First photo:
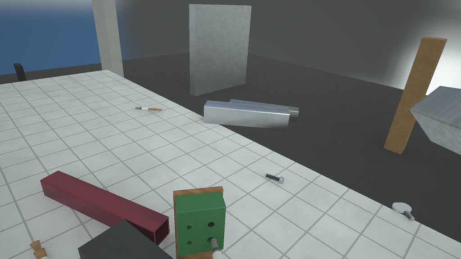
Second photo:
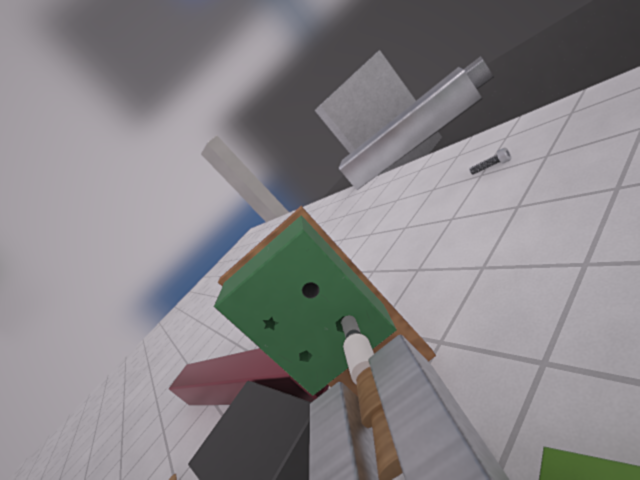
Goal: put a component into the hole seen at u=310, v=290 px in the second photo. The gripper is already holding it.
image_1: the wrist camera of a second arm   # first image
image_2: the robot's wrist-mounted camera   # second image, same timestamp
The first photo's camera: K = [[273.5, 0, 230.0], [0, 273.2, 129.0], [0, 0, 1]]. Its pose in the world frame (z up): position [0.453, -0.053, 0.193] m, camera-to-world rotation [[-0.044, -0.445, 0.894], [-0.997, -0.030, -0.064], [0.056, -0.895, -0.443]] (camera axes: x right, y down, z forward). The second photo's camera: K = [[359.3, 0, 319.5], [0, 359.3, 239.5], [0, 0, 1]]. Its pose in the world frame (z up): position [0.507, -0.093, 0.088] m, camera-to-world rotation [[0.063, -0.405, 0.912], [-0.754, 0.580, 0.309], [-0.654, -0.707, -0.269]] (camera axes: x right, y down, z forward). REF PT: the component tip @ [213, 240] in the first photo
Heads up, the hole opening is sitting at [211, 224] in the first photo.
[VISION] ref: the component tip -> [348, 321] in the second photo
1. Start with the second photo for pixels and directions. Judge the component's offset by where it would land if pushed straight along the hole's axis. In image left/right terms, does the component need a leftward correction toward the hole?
Yes

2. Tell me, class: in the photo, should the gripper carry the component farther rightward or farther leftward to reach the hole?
It should carry it farther leftward.

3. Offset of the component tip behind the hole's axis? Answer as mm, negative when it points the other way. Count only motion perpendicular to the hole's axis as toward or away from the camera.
11.0

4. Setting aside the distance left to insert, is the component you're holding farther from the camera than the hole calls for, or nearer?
Farther

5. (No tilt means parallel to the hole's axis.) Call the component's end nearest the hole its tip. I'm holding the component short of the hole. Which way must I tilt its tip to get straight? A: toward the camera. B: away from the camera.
A
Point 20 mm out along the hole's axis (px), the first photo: [216, 249]
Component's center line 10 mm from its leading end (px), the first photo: [216, 252]
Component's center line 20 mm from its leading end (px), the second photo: [363, 365]
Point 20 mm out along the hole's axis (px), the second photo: [315, 330]
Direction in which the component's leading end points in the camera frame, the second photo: [-0.08, -0.26, 0.96]
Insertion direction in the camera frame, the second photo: [-0.07, -0.29, 0.95]
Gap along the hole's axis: 1.2 mm
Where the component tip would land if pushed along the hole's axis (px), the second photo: [348, 319]
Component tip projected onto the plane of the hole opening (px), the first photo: [213, 238]
